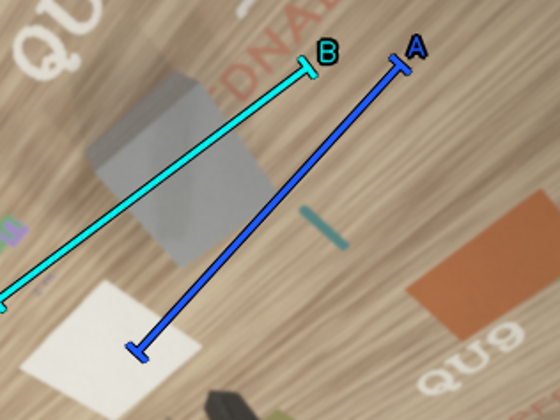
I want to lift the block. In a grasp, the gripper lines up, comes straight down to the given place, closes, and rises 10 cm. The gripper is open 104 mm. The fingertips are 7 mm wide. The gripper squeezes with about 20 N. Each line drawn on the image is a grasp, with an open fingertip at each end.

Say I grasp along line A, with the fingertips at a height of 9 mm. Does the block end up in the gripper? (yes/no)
no
